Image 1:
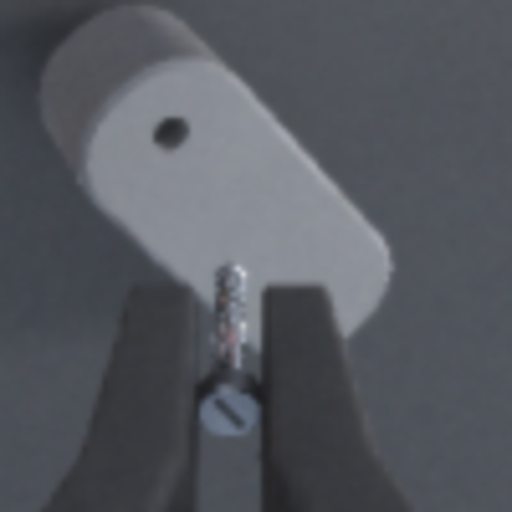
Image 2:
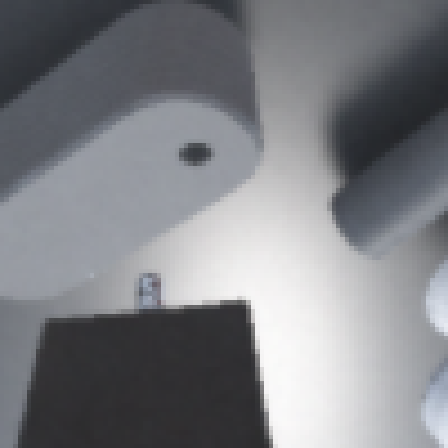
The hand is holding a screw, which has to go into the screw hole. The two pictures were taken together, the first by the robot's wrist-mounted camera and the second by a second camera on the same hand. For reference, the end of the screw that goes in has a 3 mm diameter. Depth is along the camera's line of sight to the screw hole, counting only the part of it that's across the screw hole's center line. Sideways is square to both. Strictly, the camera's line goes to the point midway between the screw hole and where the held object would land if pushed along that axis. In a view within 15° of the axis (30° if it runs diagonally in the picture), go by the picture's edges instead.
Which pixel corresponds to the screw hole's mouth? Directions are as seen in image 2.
[195, 153]

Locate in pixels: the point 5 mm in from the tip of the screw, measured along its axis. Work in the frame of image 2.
[149, 305]

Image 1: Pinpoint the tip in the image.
[228, 275]

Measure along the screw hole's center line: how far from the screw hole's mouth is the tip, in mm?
21.1 mm

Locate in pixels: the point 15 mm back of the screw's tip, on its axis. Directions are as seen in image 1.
[229, 361]

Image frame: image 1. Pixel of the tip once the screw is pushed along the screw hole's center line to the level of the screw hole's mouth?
[159, 182]

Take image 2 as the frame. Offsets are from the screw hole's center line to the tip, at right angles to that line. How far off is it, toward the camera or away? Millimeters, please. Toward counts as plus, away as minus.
+1.1 mm

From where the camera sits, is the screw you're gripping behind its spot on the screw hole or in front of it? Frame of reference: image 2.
In front

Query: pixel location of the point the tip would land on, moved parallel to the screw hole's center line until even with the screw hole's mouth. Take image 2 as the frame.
[147, 150]

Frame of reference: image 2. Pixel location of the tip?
[150, 282]

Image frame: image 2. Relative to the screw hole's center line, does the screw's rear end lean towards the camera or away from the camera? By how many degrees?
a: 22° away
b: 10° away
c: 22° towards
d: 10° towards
c

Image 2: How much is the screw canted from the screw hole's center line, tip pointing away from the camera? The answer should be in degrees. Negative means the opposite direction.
22

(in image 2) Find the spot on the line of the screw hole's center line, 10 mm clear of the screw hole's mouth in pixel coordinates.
[199, 212]

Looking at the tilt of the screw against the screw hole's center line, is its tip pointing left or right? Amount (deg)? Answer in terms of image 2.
0°

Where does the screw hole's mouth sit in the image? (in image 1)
[171, 133]

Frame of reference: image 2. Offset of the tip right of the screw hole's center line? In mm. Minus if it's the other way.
-6.2

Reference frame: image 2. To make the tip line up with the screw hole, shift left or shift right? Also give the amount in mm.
6.2 mm right

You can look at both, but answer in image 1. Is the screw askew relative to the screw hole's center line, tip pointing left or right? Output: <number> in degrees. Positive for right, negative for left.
18

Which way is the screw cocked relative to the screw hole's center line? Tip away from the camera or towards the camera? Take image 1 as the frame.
away

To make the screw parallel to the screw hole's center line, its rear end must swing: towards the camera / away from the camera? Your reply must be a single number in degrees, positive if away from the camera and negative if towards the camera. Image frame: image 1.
14

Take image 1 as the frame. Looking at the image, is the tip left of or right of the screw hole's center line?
left

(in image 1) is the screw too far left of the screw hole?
yes
